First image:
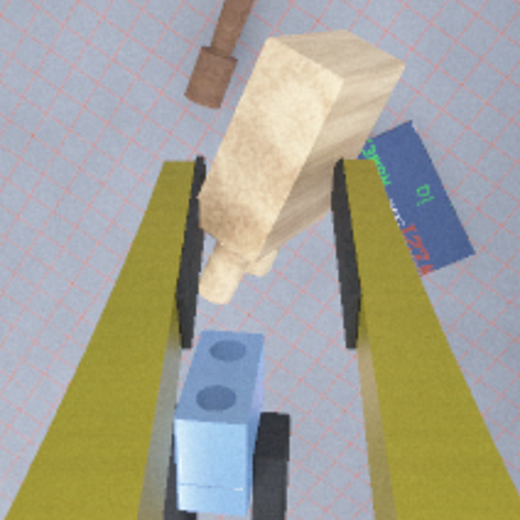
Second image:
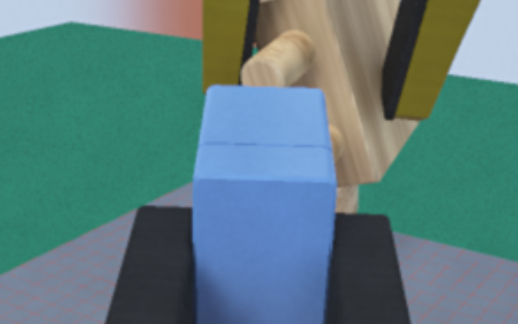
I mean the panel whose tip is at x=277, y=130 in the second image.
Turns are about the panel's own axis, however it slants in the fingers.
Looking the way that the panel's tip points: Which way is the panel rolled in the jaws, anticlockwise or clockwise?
clockwise
